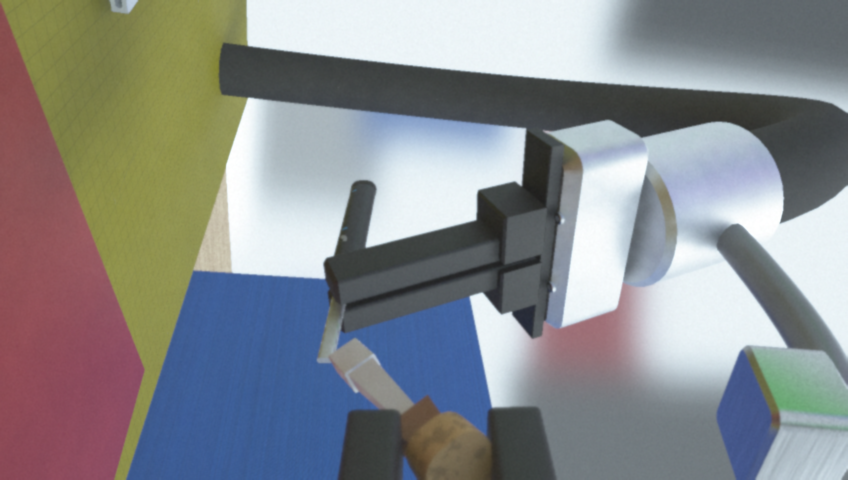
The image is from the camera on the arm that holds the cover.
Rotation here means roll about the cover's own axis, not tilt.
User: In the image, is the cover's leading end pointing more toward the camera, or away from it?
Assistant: away
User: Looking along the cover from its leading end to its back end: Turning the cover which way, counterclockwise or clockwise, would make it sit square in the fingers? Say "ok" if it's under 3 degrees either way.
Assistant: counterclockwise
